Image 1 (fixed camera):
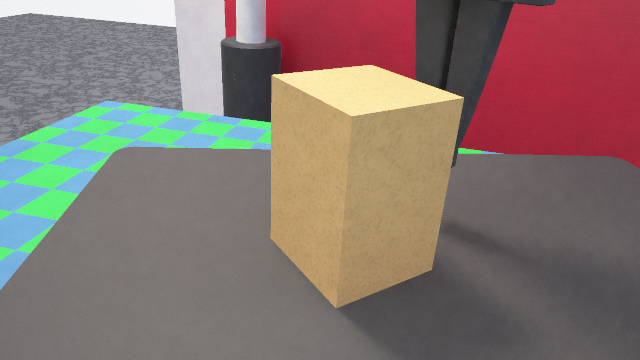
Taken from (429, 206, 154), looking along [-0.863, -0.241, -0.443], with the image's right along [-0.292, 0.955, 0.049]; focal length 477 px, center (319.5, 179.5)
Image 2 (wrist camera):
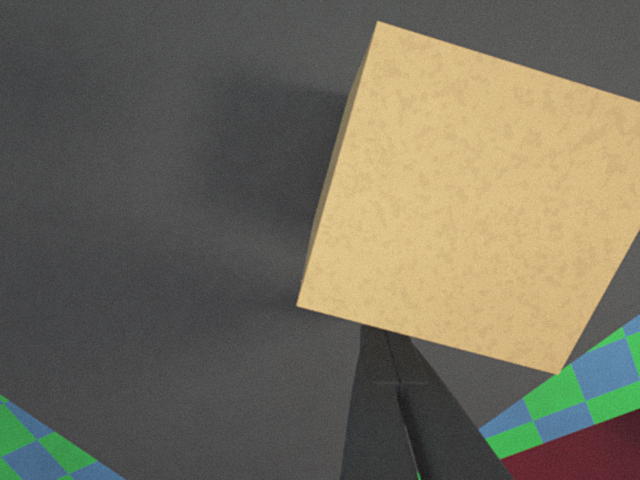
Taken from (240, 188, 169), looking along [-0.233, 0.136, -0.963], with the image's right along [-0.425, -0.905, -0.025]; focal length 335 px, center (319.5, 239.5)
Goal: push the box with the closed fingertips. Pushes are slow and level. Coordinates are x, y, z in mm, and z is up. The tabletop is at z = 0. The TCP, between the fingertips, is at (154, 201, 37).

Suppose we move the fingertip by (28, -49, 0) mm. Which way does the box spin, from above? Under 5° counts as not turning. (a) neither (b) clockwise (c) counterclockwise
c

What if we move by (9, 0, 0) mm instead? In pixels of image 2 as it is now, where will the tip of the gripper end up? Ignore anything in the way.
(374, 324)

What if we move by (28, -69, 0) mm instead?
(517, 222)
